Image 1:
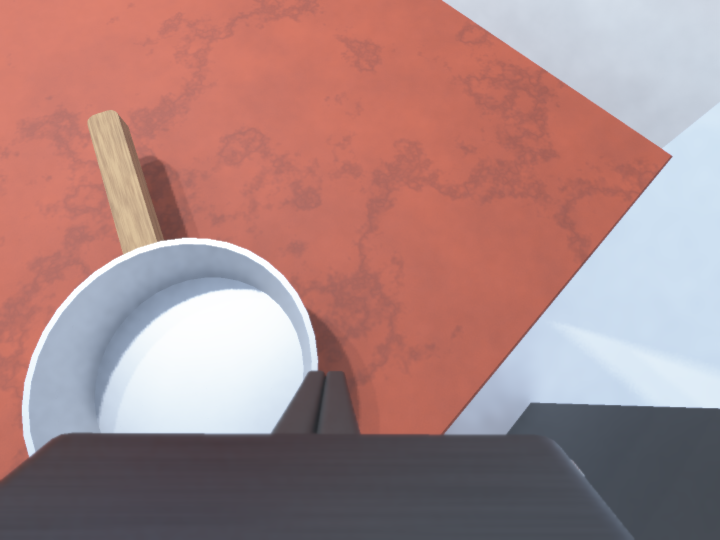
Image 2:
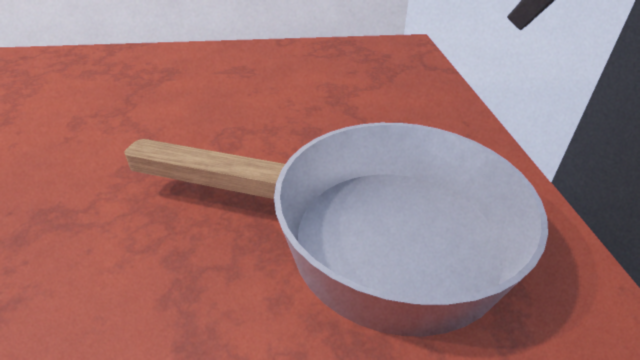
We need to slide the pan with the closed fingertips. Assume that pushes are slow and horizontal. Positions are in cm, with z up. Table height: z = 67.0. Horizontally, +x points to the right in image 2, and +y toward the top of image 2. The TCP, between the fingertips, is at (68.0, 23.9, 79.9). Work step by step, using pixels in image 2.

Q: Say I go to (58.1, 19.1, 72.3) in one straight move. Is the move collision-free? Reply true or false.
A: Path of the gripper's tip: (516, 22) to (355, 164)
Height above the table: 12.9 cm to 5.3 cm
Nothing is in the way.
Answer: true
